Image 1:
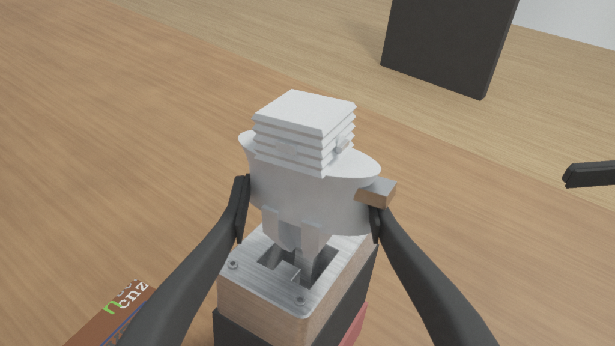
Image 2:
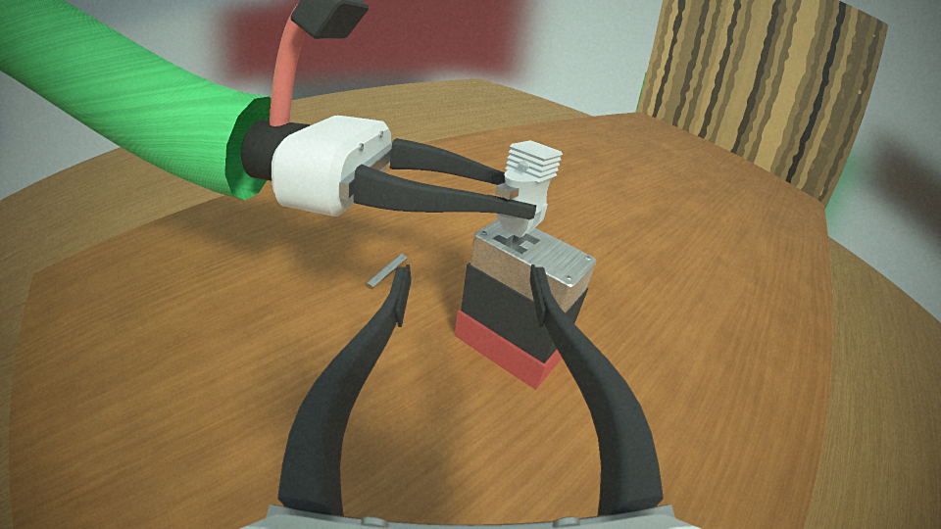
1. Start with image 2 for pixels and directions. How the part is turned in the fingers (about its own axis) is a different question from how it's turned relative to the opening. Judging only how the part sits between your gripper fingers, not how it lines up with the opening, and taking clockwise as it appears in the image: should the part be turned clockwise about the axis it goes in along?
No

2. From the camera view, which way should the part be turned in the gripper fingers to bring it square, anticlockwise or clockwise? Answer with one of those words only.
anticlockwise

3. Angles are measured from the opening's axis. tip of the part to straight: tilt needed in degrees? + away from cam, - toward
+5°

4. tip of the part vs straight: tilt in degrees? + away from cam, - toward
-5°

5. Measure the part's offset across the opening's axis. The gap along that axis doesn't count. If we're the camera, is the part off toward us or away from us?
toward us

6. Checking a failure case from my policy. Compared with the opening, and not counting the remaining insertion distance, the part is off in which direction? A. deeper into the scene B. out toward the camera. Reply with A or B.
B

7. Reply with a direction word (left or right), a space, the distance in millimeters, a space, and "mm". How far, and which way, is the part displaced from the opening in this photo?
left 1 mm

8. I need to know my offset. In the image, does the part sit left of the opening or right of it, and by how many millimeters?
Left of it, 1 mm

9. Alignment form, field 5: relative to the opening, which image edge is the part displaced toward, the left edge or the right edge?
Left edge

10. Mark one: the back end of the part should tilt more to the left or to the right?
left

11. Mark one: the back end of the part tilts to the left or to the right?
right
